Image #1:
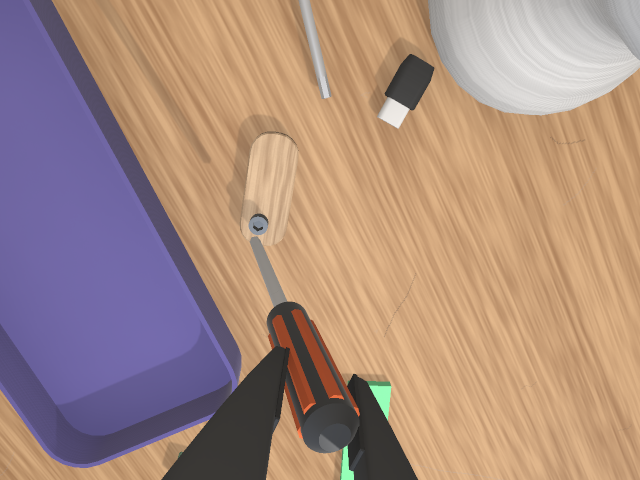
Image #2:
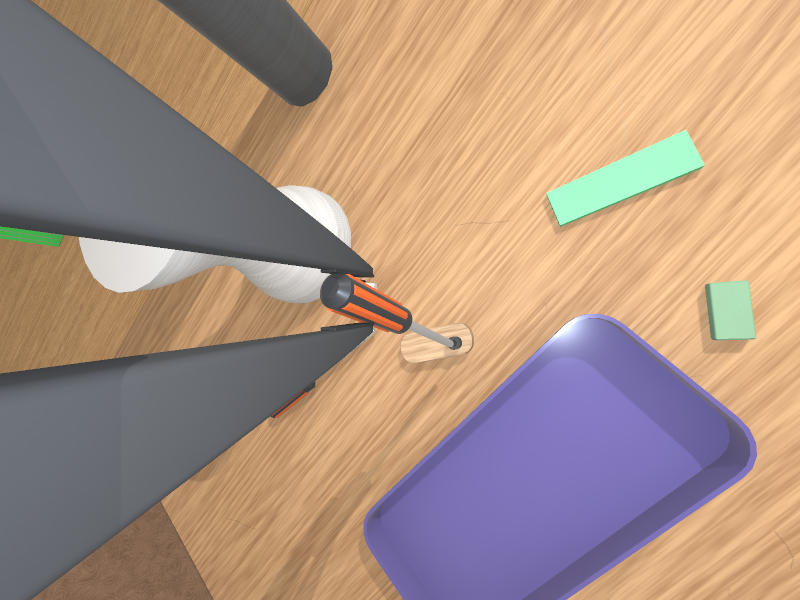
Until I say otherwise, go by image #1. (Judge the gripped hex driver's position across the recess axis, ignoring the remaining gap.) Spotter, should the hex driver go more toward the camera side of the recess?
Yes
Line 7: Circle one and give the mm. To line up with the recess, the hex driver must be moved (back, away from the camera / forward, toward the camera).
Forward, toward the camera, 2.9 mm
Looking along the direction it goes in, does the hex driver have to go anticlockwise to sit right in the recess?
Yes
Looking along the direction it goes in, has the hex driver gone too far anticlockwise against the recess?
No
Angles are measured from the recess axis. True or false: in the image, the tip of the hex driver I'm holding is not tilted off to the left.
False
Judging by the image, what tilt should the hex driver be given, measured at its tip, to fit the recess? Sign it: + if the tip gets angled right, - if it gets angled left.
12°
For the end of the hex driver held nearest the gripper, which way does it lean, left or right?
right
